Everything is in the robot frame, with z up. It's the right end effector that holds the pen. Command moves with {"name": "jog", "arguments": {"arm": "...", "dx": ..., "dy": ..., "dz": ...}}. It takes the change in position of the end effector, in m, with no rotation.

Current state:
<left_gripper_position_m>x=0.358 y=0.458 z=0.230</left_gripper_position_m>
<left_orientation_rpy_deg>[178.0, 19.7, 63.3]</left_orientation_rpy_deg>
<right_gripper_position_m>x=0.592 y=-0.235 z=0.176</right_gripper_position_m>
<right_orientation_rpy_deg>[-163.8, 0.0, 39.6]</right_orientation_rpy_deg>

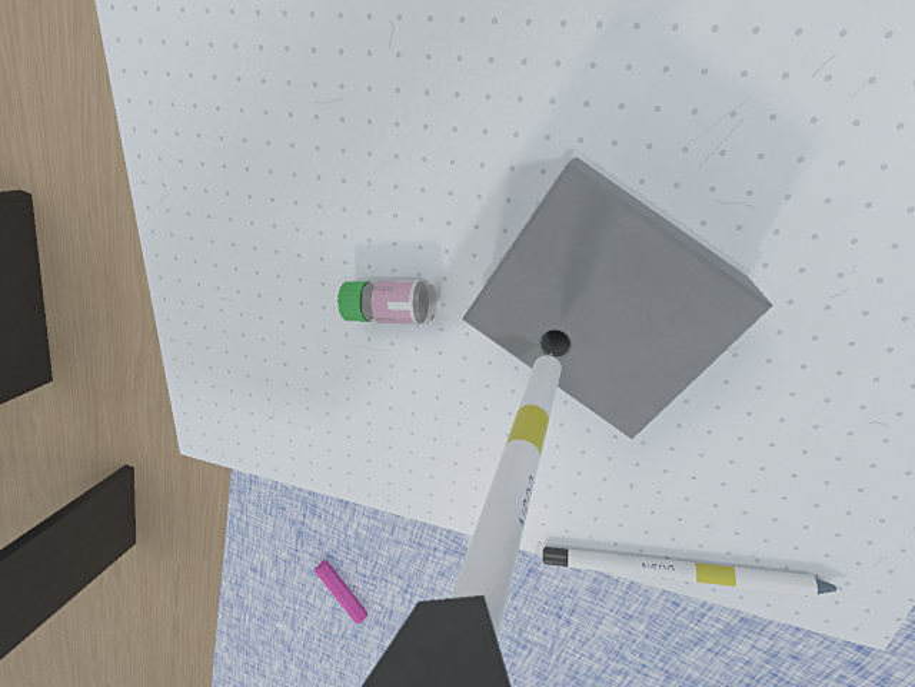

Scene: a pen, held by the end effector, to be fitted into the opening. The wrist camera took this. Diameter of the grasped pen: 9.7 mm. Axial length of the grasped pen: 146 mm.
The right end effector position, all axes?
x=0.592 y=-0.235 z=0.176
